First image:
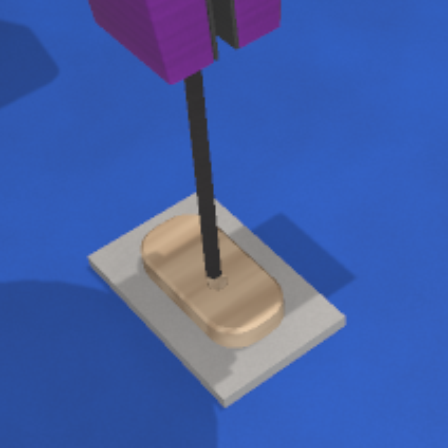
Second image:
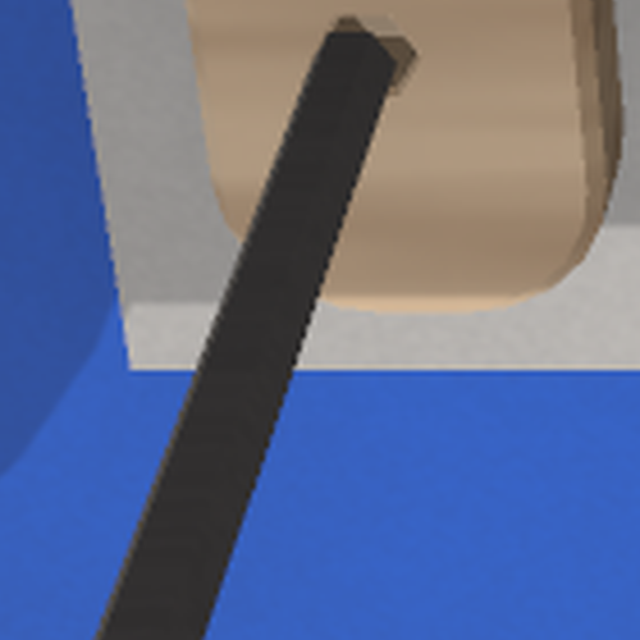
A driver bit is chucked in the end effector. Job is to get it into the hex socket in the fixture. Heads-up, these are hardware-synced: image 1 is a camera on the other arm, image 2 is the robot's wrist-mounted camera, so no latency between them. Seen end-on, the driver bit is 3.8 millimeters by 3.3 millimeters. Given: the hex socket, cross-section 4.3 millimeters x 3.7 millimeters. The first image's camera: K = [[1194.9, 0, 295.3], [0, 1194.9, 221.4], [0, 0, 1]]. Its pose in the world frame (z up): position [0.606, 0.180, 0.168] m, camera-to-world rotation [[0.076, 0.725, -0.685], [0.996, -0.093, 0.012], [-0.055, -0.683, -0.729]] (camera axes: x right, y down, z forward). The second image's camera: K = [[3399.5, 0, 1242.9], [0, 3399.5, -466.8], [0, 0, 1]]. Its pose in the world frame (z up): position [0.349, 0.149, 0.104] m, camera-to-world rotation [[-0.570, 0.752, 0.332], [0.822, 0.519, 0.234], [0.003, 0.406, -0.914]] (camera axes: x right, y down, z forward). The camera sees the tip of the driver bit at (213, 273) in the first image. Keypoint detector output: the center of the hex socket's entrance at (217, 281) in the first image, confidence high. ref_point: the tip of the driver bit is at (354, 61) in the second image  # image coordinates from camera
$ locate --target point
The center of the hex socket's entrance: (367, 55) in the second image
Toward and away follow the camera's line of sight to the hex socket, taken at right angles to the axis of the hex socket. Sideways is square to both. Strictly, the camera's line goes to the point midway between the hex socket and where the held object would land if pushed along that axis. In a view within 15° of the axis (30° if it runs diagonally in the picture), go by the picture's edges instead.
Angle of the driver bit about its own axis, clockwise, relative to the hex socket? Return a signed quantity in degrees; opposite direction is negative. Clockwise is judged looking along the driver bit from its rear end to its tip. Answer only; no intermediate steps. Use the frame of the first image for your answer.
0.0

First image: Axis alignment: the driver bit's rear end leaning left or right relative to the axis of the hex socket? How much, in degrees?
2.1° right

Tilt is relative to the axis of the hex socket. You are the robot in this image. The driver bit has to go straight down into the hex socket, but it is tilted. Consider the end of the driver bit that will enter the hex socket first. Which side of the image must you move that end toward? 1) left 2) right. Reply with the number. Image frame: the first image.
2

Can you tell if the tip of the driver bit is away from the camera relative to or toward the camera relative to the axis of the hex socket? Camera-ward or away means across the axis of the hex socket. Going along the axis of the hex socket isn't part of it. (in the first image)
Away

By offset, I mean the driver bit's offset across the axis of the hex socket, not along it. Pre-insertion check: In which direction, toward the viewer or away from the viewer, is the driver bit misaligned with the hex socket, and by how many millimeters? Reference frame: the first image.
Away from the viewer, 0.8 mm

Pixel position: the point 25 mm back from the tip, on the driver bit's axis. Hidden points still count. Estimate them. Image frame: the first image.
(204, 189)

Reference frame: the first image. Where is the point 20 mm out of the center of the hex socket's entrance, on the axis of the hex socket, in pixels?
(206, 217)

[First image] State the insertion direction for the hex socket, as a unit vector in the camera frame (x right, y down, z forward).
[0.06, 0.68, 0.73]

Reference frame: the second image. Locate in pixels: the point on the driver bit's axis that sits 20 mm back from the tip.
(252, 349)

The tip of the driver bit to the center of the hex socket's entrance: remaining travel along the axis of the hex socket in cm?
0.19 cm

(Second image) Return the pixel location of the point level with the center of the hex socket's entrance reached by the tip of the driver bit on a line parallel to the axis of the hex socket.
(364, 38)

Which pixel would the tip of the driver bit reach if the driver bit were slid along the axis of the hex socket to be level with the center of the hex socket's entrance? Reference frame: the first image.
(214, 279)

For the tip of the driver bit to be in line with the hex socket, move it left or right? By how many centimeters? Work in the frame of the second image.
0.04 cm right
